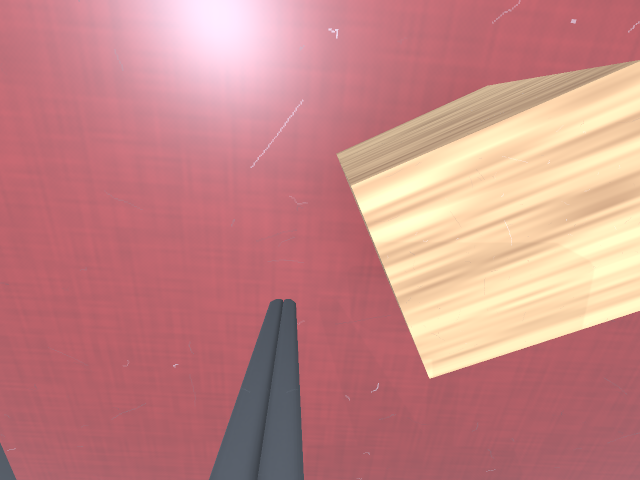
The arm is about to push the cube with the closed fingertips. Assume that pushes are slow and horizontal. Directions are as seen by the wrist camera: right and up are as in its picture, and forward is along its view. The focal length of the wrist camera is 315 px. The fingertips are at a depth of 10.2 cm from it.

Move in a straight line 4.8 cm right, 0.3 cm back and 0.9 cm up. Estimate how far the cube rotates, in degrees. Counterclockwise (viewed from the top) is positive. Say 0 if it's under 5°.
14

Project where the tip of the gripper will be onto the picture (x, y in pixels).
[436, 279]

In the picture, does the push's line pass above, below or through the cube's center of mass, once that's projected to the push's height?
Below it

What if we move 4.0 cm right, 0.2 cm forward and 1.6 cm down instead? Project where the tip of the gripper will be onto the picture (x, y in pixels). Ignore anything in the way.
[406, 352]

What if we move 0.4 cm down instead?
[283, 317]

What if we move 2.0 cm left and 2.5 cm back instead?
[192, 327]
